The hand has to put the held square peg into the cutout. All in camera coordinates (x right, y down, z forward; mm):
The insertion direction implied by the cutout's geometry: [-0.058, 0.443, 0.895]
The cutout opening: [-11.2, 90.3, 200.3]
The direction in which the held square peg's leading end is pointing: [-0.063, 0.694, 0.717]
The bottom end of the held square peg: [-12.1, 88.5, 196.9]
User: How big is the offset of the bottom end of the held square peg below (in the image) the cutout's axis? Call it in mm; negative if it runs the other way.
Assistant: -0.2
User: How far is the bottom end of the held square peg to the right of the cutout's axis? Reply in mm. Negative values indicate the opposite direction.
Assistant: -1.1
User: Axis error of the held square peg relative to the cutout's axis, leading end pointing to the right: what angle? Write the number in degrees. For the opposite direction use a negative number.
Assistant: -0.5
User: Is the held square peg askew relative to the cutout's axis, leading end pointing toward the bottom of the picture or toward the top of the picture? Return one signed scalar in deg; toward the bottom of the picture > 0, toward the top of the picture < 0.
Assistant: 17.7
